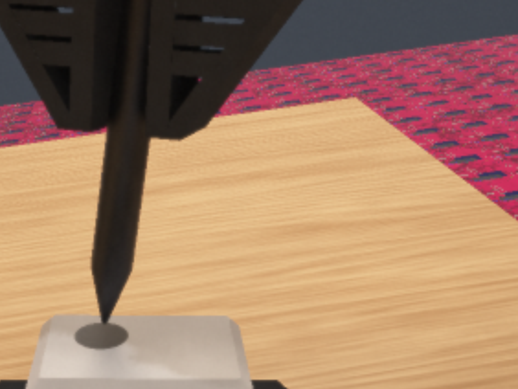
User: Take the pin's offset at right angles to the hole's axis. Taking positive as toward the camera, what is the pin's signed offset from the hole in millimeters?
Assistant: -1 mm
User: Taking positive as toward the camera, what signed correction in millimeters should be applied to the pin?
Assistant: +1 mm
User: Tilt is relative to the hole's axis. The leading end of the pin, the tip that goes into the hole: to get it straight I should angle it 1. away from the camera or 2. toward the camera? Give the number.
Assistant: 2
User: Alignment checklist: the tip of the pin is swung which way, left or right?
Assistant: left
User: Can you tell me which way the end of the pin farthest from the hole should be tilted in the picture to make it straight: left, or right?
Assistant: Left
